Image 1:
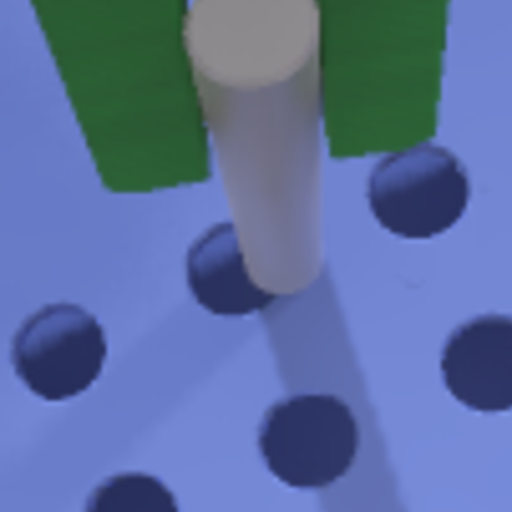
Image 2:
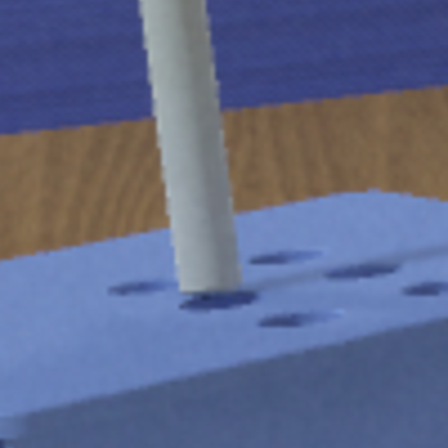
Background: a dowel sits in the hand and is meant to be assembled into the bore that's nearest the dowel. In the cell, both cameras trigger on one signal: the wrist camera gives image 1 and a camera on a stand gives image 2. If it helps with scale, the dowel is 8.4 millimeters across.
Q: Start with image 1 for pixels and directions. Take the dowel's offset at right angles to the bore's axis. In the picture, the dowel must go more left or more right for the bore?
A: More left

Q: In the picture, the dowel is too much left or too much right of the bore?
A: Too much right

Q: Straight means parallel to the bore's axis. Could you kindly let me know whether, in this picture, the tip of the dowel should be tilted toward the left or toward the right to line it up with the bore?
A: The tip should be tilted toward the right.
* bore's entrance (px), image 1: (234, 269)
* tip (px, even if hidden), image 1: (284, 258)
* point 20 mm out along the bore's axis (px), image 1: (197, 234)
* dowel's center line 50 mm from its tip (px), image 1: (267, 144)
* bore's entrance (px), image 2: (222, 301)
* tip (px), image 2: (212, 290)
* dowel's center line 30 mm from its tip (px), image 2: (182, 73)
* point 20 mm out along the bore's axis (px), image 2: (204, 156)
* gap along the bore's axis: 0.6 mm
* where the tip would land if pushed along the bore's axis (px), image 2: (212, 295)
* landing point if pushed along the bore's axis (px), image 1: (285, 259)

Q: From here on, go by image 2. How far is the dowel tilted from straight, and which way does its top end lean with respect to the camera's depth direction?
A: 7 degrees, top end away from the camera

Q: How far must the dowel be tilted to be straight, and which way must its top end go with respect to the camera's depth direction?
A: 7 degrees, top end toward the camera
